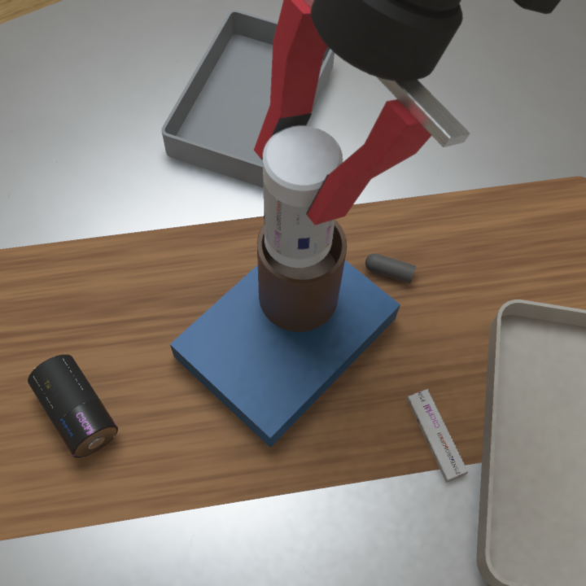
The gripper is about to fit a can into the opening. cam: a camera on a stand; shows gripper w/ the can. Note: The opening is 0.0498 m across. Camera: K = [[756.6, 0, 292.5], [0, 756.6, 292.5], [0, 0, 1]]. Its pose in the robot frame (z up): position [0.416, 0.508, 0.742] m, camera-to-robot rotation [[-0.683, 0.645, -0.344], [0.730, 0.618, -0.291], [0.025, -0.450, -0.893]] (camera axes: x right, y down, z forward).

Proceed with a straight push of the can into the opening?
Yes. It's lined up and straight, so slide it straight in.

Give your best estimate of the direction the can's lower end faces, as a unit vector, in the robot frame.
[0.00, 0.00, -1.00]

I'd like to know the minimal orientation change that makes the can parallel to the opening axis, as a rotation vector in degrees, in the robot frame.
[0, 0, 0]

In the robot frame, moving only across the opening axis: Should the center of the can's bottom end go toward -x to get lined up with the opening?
Yes

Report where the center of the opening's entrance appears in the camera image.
(302, 243)

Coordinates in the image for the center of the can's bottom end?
(298, 239)

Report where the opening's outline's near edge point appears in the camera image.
(299, 279)

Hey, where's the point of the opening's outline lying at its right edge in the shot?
(342, 246)

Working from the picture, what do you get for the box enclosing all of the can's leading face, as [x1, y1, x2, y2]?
[267, 214, 328, 266]

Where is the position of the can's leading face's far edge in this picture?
(299, 214)

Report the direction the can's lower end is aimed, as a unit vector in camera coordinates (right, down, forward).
[-0.02, 0.45, 0.89]

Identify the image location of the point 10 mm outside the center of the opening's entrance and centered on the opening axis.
(302, 235)

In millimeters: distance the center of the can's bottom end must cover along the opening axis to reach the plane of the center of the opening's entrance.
9 mm

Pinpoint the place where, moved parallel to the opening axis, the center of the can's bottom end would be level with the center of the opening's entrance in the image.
(297, 247)

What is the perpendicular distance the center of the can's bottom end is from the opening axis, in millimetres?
4 mm
